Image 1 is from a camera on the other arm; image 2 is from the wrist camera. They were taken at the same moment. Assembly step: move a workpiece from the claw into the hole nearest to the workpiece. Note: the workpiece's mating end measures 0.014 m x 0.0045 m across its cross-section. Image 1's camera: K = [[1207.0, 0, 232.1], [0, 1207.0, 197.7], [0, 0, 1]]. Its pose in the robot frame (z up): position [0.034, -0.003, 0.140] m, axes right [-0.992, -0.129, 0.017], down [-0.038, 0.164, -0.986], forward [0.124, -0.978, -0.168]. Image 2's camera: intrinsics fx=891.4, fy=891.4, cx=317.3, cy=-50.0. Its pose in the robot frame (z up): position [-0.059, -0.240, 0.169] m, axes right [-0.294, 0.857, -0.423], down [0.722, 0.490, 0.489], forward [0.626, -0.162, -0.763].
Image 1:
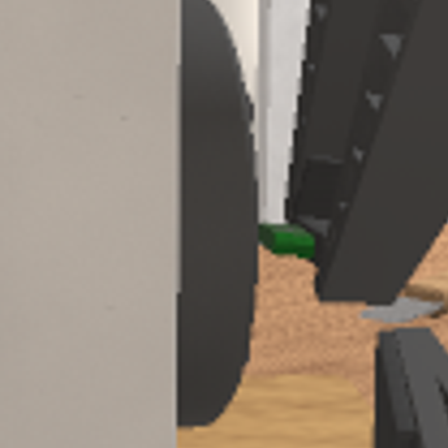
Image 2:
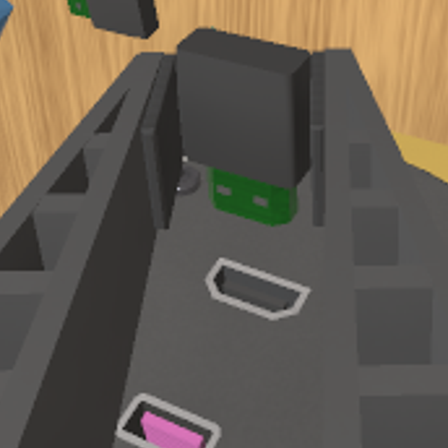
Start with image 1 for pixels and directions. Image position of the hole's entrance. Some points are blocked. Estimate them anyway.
[190, 229]
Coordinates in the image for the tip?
[264, 237]
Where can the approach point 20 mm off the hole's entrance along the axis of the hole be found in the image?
[282, 226]
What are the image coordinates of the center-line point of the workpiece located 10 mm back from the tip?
[308, 241]
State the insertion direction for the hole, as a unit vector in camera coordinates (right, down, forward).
[-0.96, 0.03, -0.27]
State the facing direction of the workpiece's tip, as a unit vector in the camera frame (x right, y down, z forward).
[-0.95, -0.11, -0.29]
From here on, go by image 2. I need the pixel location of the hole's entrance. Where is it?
[253, 290]
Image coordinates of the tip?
[250, 209]
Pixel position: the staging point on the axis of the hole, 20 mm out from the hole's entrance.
[239, 201]
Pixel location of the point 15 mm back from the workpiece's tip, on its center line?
[246, 127]
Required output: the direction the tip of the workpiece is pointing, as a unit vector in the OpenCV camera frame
[0.01, 0.92, 0.40]
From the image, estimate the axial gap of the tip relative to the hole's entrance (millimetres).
16.1
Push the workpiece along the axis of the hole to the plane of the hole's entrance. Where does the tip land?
[260, 280]
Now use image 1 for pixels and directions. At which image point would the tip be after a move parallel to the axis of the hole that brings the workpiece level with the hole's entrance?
[190, 240]
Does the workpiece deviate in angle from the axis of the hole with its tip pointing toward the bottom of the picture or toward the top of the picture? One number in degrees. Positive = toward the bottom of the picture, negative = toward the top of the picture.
-8
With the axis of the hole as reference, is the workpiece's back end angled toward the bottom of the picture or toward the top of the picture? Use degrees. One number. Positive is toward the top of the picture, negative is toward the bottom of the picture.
-8
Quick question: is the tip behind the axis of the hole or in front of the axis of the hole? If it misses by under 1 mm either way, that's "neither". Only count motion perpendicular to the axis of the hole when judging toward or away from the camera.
neither
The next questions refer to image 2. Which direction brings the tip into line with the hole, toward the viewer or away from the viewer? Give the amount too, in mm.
1.7 mm toward
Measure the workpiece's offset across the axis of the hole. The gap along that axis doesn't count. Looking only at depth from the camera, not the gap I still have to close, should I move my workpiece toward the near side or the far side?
Toward the near side.
